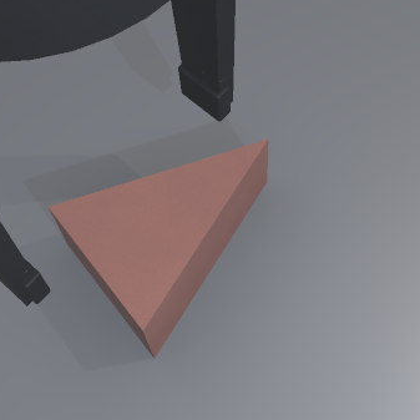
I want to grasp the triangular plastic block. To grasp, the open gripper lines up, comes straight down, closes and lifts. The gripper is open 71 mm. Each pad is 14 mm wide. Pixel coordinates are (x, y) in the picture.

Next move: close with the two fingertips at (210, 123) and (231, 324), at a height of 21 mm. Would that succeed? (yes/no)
yes
